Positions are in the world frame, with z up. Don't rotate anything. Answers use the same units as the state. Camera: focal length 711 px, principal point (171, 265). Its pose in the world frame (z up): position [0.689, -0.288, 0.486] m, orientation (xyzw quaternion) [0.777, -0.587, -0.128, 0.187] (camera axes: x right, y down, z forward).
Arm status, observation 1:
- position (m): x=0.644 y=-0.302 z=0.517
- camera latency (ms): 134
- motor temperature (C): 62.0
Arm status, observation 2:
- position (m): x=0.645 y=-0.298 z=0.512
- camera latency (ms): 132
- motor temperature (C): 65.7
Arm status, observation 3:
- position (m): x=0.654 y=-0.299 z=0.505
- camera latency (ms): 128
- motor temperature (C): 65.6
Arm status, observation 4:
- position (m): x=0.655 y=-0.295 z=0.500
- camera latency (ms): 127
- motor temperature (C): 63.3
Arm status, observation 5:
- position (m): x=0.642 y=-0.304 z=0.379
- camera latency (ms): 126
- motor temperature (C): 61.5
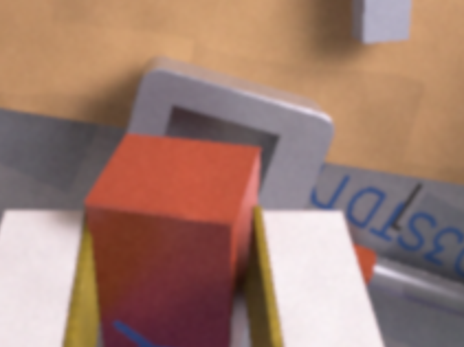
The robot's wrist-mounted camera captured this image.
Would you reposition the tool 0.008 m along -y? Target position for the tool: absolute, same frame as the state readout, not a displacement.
x=0.642 y=-0.312 z=0.379

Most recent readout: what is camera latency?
126 ms

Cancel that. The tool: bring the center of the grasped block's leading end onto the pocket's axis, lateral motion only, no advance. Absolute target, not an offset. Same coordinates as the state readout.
x=0.637 y=-0.309 z=0.379
